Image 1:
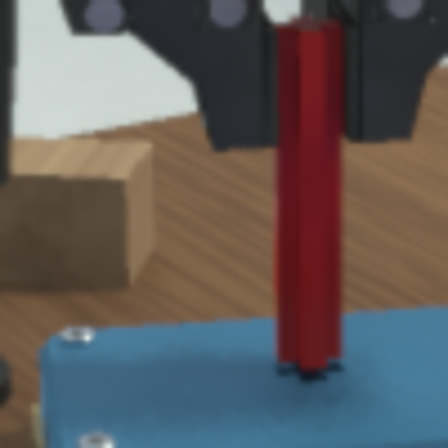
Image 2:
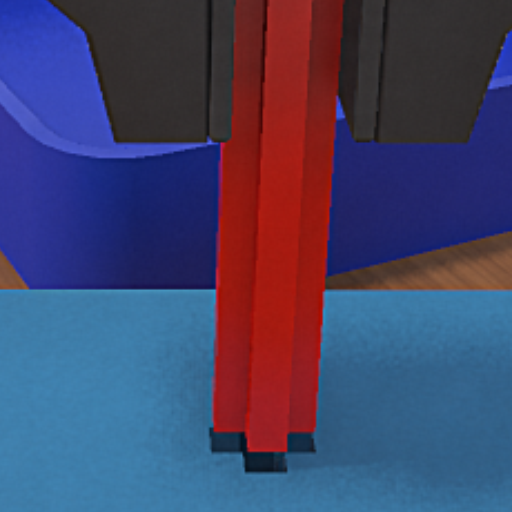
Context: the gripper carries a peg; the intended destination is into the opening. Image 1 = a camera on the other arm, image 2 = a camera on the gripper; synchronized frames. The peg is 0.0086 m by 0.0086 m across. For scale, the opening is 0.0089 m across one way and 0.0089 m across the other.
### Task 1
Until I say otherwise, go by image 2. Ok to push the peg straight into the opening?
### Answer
Yes. It's lined up and straight, so slide it straight in.
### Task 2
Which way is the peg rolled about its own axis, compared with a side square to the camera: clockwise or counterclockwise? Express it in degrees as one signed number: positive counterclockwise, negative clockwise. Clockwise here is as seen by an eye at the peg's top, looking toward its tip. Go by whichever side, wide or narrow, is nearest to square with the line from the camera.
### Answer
+7
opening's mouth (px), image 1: (309, 368)
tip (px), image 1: (308, 356)
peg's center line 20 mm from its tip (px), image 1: (308, 214)
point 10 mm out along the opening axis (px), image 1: (308, 298)
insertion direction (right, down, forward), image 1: [0.04, 0.96, 0.29]
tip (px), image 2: (262, 423)
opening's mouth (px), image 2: (261, 440)
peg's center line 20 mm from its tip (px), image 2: (272, 216)
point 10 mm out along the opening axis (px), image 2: (266, 341)
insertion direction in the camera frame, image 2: [0.00, 0.92, 0.39]
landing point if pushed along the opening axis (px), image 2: (262, 439)
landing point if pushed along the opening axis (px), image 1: (308, 368)
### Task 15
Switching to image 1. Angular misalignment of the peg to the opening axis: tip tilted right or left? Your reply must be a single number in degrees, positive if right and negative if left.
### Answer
0
